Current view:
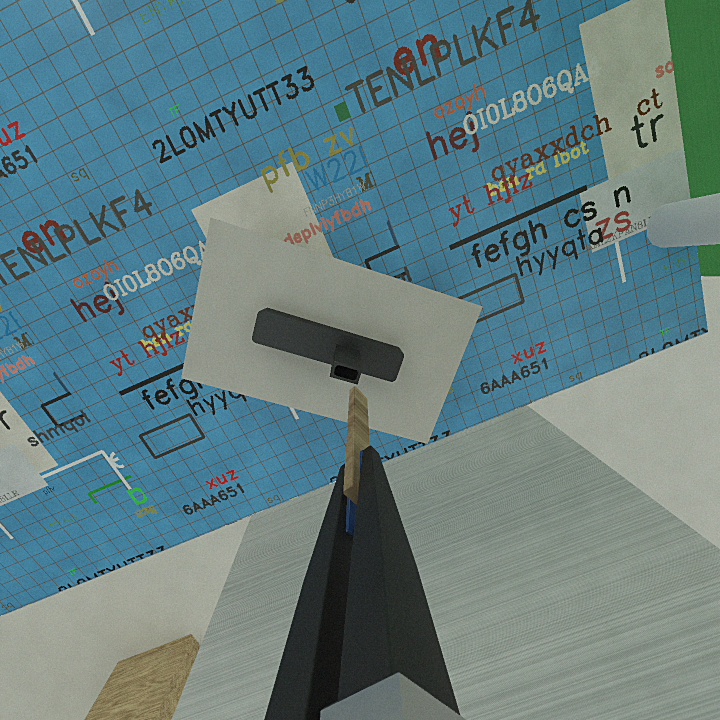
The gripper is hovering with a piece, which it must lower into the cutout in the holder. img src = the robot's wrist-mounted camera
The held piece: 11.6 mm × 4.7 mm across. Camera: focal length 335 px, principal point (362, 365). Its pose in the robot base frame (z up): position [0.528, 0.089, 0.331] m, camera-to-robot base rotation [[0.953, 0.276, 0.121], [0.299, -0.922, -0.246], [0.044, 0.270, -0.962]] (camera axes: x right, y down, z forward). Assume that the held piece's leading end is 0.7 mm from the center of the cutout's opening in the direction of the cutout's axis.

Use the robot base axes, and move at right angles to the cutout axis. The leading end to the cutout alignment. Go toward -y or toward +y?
+y
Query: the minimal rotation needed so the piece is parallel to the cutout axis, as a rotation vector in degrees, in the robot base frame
[-7, 0, 0]
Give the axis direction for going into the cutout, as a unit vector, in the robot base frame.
[0.00, 0.00, -1.00]
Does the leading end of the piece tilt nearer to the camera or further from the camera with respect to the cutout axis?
Nearer
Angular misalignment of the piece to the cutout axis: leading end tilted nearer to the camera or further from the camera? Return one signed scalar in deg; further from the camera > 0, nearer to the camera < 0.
-6
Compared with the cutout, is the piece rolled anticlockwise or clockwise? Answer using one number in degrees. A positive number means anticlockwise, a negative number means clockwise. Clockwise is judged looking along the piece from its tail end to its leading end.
-32
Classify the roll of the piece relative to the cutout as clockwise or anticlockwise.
Clockwise
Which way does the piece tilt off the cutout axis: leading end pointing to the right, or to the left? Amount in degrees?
2° right
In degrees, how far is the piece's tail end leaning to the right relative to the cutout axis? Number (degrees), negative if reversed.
-2
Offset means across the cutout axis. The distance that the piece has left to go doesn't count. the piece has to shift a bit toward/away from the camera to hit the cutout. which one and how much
toward, 13 mm
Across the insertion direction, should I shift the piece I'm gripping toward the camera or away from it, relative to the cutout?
I should shift it toward the camera.
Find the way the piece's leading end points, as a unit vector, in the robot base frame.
[0.00, 0.11, -0.99]
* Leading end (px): (358, 395)
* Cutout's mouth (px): (346, 373)
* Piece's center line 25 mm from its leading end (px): (358, 417)
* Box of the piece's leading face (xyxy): [348, 385, 368, 404]
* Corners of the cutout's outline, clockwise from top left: (336, 364), (358, 371), (355, 381), (333, 375)
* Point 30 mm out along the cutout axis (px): (346, 391)
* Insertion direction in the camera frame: [-0.04, -0.27, 0.96]
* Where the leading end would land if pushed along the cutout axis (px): (358, 394)
